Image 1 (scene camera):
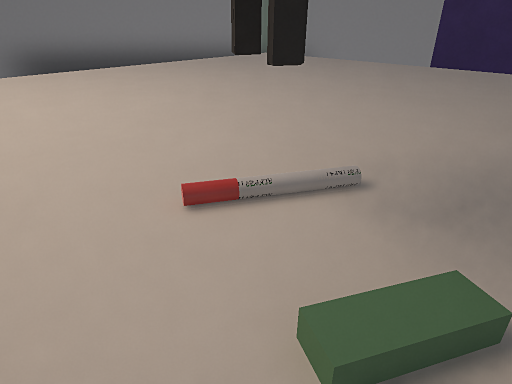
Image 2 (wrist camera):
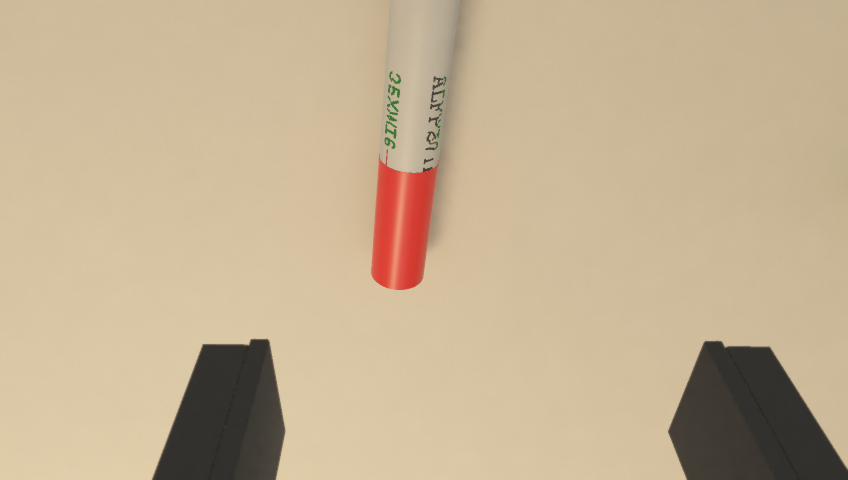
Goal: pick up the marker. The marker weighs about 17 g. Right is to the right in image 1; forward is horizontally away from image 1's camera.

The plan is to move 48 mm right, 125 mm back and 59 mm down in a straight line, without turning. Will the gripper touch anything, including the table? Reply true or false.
false
